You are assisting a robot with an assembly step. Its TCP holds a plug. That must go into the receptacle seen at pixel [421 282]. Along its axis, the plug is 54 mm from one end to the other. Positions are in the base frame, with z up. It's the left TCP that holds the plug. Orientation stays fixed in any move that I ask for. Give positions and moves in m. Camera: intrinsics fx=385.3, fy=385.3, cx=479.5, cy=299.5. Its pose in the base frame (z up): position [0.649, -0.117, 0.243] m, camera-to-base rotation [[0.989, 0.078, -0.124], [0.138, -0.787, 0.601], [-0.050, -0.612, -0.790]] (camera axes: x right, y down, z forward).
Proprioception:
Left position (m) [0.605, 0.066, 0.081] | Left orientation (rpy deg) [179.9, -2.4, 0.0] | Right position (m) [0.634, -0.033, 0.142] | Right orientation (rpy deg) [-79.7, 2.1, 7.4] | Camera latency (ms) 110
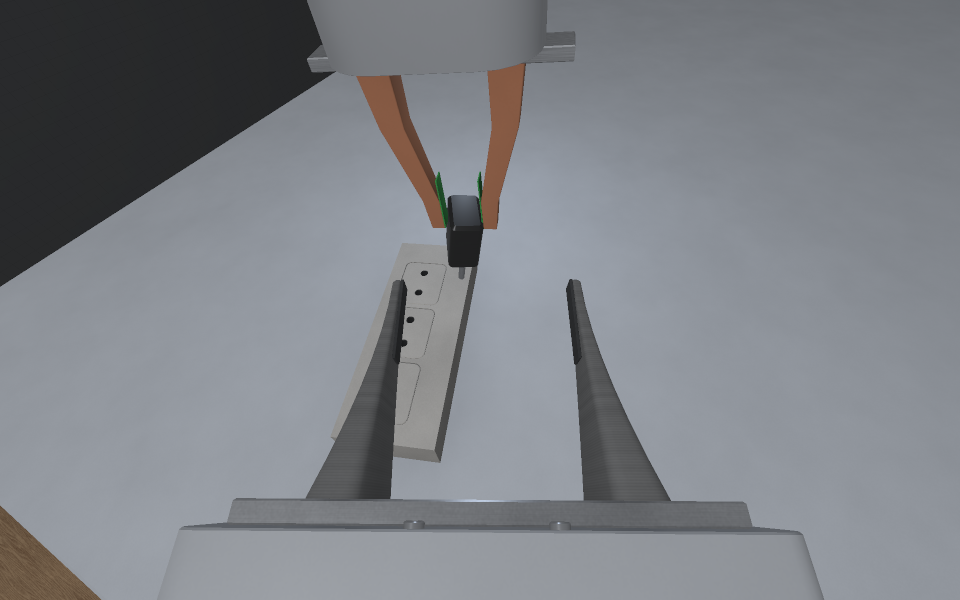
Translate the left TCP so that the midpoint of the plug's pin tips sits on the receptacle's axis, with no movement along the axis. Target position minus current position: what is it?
[-0.029, -0.008, 0.000]
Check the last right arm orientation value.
[-79.7, 2.1, 7.4]
